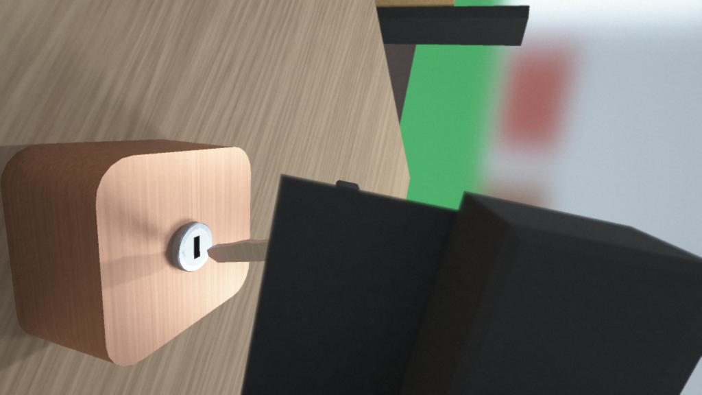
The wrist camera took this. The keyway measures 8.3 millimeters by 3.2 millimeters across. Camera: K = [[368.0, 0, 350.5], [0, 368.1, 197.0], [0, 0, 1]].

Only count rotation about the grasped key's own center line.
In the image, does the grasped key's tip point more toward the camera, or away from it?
Away
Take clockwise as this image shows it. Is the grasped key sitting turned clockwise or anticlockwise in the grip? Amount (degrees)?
7.9 degrees anticlockwise
